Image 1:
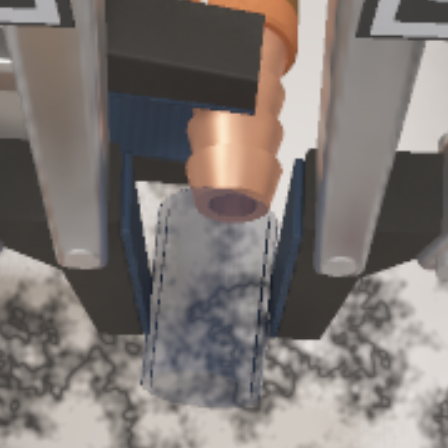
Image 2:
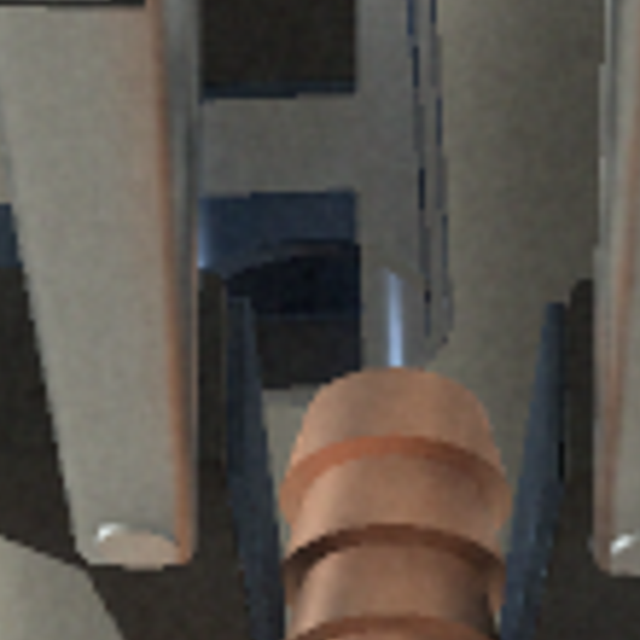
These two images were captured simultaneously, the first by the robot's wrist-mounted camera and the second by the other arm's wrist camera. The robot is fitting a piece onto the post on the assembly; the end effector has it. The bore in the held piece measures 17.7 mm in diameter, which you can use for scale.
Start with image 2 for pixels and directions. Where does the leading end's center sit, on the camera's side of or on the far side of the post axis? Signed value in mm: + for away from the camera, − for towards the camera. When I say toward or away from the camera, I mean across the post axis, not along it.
-2
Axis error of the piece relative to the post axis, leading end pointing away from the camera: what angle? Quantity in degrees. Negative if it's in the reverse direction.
4
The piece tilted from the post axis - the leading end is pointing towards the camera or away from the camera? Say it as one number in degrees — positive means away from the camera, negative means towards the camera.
4
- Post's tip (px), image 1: [232, 205]
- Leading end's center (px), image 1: [218, 220]
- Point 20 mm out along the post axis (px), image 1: [228, 321]
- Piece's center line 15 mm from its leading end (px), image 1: [209, 308]
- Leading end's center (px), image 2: [310, 331]
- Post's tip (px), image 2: [396, 424]
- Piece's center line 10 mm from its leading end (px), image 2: [303, 193]
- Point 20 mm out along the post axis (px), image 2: [400, 166]
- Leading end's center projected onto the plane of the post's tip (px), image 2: [309, 403]
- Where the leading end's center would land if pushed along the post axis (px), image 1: [219, 187]
